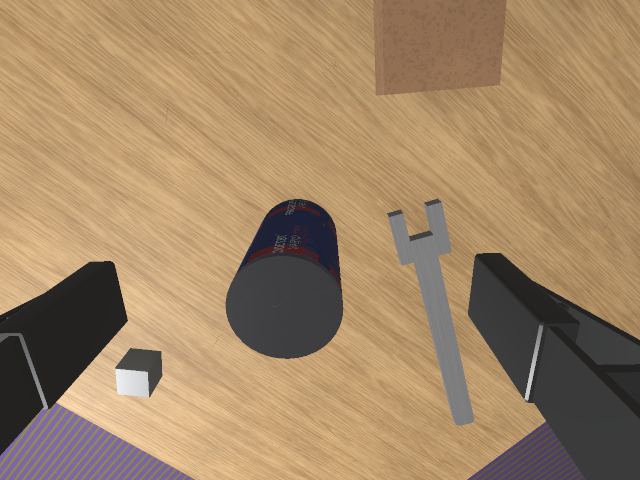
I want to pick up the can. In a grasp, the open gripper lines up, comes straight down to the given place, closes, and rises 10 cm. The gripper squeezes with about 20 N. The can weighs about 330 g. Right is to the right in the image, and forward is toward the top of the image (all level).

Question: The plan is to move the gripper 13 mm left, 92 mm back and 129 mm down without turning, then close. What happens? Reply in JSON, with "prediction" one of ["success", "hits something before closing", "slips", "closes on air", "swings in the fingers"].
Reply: {"prediction": "slips"}

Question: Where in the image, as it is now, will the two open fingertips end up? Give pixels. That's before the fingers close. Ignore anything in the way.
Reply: [219, 321] and [366, 319]

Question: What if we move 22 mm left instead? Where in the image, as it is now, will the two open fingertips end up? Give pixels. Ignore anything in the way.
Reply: [47, 292] and [394, 285]

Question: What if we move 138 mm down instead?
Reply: [230, 189] and [392, 185]

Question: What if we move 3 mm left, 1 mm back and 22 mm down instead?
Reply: [146, 264] and [439, 258]
